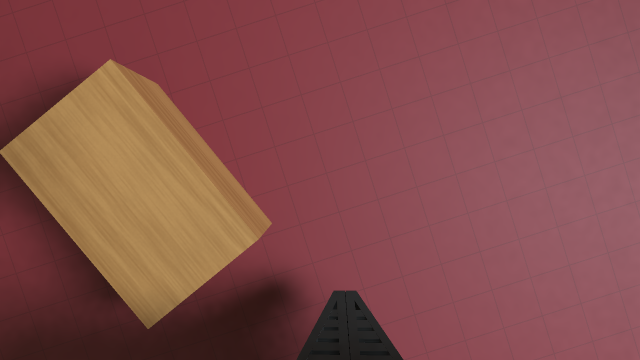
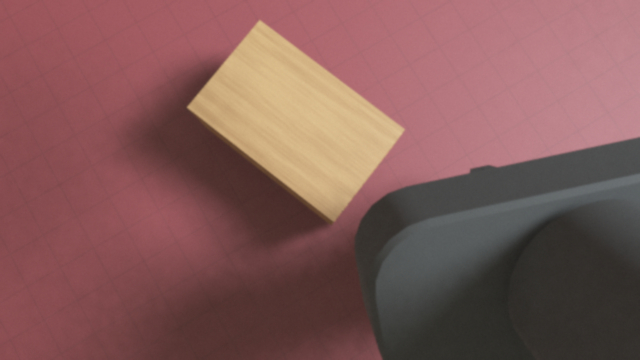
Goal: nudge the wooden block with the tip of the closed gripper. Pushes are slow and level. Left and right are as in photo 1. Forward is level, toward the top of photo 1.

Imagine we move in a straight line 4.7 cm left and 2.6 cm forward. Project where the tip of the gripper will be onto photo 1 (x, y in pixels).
(212, 231)

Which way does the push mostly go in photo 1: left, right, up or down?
left

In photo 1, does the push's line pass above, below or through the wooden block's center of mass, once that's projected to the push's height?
Through it

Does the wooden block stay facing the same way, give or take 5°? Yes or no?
Yes
